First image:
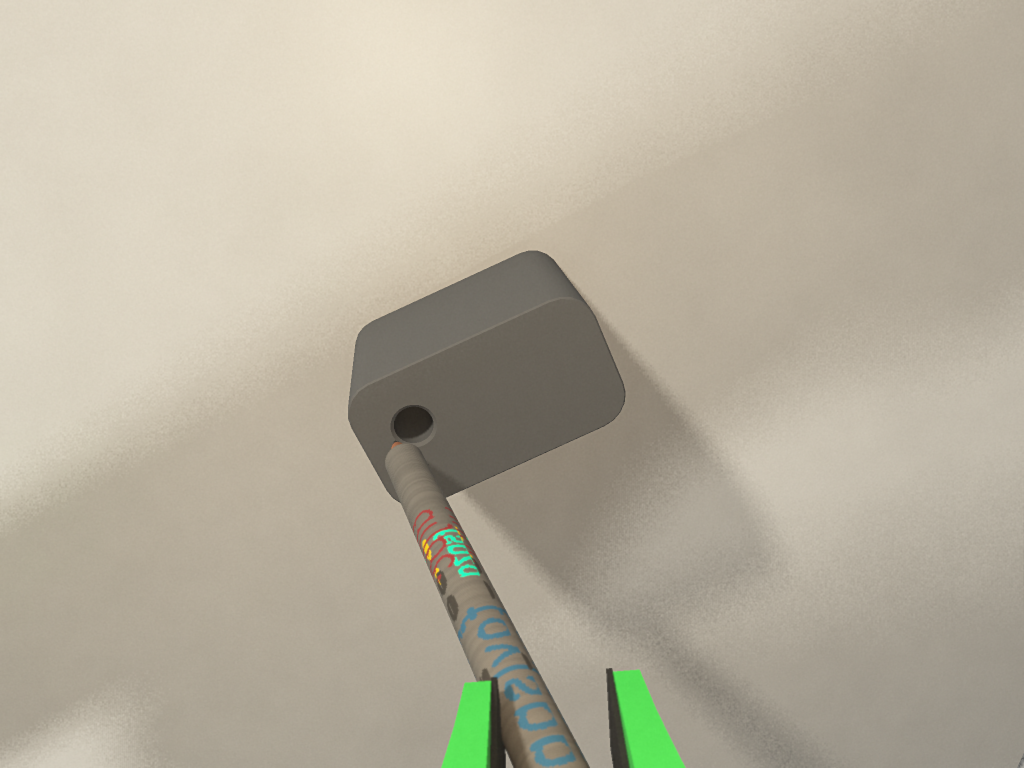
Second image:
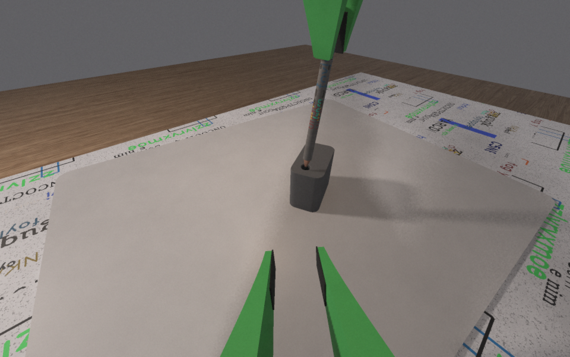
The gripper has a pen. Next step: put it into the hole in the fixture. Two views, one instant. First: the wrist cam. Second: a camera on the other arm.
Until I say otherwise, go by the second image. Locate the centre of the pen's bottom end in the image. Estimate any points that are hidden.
(305, 168)
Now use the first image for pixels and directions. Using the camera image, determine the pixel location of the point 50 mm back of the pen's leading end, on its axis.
(448, 553)
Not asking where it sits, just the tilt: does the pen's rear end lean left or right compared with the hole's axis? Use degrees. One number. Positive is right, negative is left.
10
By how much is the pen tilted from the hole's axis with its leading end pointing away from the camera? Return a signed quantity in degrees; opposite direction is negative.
1
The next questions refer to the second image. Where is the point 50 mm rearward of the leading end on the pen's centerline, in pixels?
(315, 116)
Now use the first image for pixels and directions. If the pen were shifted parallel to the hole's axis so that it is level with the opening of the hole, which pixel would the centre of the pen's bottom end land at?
(395, 438)
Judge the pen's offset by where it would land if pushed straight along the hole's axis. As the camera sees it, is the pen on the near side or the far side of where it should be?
the far side
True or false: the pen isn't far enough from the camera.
False
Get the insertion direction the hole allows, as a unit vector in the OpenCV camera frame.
[-0.13, -0.35, 0.93]
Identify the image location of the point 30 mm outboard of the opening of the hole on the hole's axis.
(417, 488)
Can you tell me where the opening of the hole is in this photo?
(413, 426)
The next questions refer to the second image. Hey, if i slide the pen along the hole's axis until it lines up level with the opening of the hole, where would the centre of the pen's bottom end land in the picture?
(305, 170)
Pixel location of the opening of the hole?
(305, 166)
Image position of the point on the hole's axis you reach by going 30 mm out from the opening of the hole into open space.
(308, 139)
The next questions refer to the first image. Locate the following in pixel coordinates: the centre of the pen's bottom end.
(395, 442)
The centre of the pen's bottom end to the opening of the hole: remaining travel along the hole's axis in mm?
2 mm
